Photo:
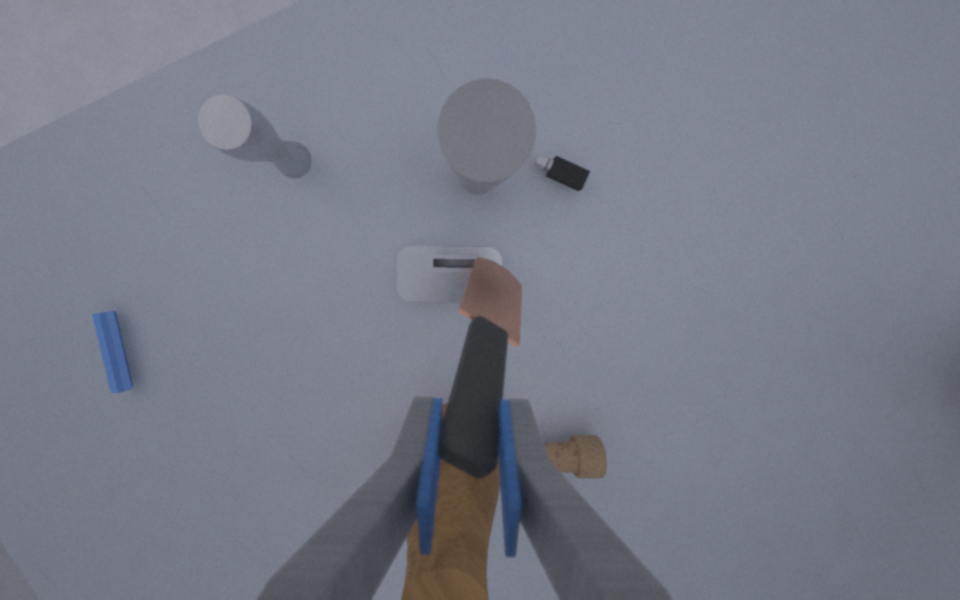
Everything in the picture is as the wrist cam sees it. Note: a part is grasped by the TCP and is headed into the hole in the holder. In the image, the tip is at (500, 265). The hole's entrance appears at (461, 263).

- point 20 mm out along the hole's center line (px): (461, 264)
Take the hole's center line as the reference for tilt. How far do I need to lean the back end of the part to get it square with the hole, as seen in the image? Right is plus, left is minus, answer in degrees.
9.3°
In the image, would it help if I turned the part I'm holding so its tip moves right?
No
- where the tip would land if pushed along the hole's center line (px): (499, 265)
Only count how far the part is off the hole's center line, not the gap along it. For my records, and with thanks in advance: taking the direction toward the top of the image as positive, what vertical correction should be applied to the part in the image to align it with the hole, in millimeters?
+1.1 mm
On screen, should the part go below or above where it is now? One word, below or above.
above
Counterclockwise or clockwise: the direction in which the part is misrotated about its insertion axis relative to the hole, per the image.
clockwise
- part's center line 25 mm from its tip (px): (496, 287)
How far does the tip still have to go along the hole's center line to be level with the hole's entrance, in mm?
Unclear when looking along the axis: about 0 to 6 mm. A side view would help.
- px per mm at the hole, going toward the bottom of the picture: 2.0
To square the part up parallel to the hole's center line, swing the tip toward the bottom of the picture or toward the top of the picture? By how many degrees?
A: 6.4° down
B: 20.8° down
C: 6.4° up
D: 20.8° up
B
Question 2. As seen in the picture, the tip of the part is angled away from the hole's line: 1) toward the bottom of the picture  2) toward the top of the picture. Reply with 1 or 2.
2
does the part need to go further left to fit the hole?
yes
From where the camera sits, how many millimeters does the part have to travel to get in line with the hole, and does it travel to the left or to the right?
19.7 mm, to the left
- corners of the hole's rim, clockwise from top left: (432, 258), (489, 259), (489, 268), (432, 267)
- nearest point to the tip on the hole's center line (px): (461, 263)
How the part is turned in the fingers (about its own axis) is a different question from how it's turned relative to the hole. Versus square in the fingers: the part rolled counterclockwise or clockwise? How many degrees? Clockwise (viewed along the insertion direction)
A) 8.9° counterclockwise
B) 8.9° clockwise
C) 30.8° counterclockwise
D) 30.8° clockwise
D
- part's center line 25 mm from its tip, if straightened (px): (506, 267)
